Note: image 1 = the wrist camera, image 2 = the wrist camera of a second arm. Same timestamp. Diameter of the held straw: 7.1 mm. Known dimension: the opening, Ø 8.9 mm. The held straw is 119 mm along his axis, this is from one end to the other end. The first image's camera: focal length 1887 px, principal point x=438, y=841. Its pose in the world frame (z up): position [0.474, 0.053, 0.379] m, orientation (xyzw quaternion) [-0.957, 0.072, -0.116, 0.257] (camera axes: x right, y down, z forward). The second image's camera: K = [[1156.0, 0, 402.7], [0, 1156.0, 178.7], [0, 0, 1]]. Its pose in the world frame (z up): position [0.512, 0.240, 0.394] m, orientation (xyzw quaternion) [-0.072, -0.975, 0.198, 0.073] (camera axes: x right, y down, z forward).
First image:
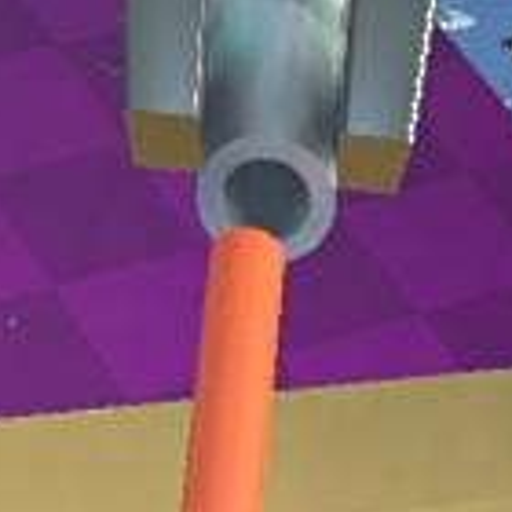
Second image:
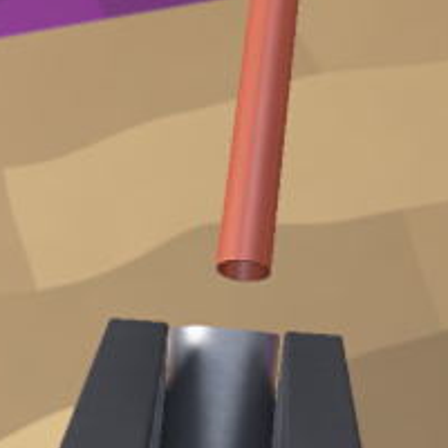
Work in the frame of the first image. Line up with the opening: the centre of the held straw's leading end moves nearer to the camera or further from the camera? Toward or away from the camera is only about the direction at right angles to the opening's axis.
nearer

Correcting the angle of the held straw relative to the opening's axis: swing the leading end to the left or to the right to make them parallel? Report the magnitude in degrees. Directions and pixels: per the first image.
left, 2 deg

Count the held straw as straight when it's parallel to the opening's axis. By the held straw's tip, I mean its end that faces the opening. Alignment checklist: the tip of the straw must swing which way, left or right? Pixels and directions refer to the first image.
left

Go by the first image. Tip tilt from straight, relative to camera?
16° toward the camera.
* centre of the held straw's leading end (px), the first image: x=247, y=255
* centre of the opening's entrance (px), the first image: x=266, y=200
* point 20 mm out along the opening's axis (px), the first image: x=260, y=310
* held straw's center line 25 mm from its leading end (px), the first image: x=226, y=462
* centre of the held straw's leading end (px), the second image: x=243, y=270
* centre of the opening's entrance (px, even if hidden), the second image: x=225, y=332
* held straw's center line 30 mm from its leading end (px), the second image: x=265, y=74
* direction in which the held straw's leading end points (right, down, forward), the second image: [-0.04, 0.88, -0.47]
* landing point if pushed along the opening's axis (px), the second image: x=238, y=333
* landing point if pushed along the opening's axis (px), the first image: x=249, y=213
